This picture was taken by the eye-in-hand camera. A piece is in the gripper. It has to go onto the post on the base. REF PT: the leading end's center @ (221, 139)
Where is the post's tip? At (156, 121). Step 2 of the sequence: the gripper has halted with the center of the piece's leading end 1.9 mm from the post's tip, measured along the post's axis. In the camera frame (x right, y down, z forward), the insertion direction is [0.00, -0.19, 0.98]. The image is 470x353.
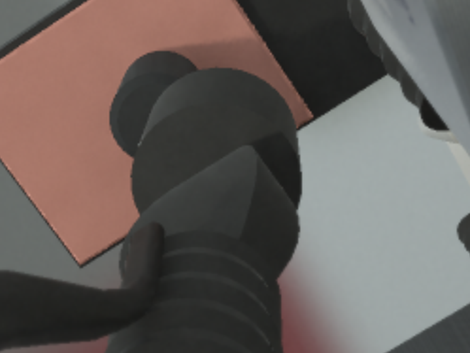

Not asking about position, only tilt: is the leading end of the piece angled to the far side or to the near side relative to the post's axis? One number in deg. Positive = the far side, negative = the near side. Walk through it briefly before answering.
If it were straight, the piece would be seen about 17° from end-on
It's seen about 22° from end-on
Its rear end leans 22 - 17 = 5° to the far side, so its leading end points to the near side
Final answer: -5
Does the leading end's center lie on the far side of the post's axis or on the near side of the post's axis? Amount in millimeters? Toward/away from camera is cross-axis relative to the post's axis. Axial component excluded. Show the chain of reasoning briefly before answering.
Leading end at (221, 139), post at (156, 121)
Gap along the axis ≈ 1.9 mm
Pushed straight on, it lands at (221, 136)
Its miss has a component of 9.7 px to the far side
Scale that way ≈ 4.45 px/mm
Offset = 9.7 / 4.45 = 2.2 mm
Final answer: Far side, 2.2 mm
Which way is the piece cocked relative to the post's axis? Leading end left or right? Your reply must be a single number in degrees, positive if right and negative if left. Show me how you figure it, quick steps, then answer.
Leading end at (221, 139)
50 mm back along its center line: (206, 261)
If it were straight, that would be at (226, 235)
The difference has a component of 17.3 px left
At about 6.43 px/mm, that's 17.3 / 6.43 = 2.7 mm
Its rear end leans asin(2.7 / 50) = 3° that way, so its leading end points right
Final answer: 3
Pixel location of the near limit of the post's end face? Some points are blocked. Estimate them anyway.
(159, 83)
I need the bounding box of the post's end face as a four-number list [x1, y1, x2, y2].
[117, 83, 195, 158]
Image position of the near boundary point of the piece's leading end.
(227, 67)
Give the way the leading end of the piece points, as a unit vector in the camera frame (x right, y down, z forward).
[0.06, -0.28, 0.96]
